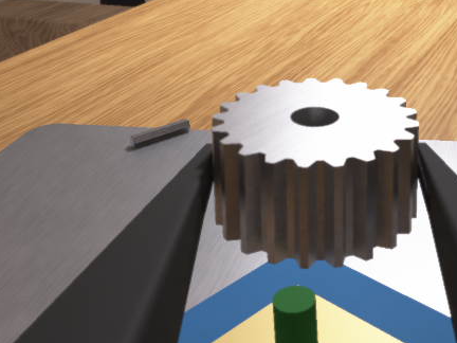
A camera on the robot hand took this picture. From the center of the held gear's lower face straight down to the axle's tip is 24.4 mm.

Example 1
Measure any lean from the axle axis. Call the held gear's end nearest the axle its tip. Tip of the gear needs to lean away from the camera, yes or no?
No

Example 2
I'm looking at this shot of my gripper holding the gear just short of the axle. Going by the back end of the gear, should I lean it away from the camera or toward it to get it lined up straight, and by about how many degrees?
Away from the camera, 2°

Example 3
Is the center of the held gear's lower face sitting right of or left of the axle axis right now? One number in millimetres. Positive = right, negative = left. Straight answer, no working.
6

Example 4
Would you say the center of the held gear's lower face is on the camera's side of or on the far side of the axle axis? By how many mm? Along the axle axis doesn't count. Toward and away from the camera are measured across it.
camera's side, 2 mm

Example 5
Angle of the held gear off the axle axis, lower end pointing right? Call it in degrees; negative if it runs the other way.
-2
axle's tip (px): (294, 298)
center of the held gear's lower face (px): (315, 206)
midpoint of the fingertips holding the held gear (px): (315, 149)
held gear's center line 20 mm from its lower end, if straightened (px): (311, 125)
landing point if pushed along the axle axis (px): (320, 302)
